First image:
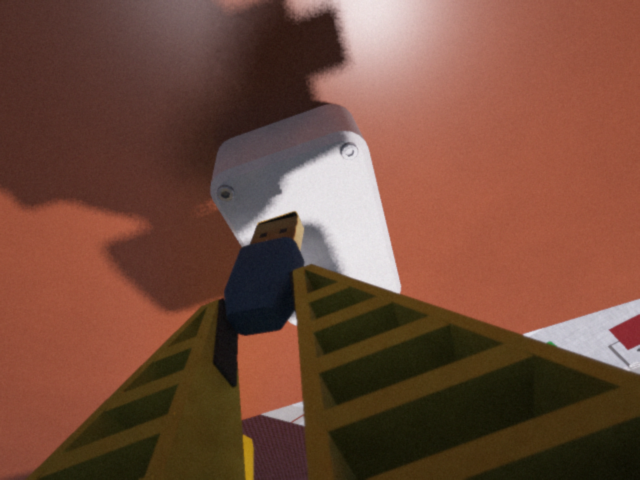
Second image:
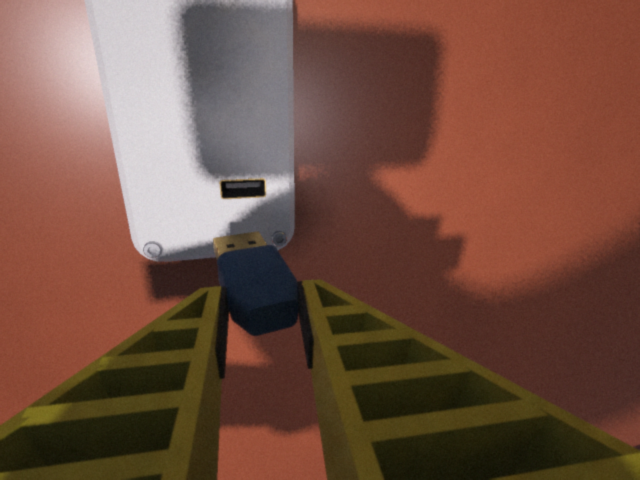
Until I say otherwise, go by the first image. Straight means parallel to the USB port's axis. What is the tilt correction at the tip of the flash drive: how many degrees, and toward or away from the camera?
3° toward the camera
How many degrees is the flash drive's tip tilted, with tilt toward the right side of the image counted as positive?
11°
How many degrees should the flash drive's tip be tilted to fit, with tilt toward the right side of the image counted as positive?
-11°
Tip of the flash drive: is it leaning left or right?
Right.
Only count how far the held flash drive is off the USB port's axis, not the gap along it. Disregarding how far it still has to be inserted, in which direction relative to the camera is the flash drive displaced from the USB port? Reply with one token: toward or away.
toward
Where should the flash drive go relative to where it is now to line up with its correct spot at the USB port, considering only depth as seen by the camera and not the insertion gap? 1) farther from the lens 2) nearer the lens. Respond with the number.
1
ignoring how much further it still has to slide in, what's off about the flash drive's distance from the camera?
it's too close
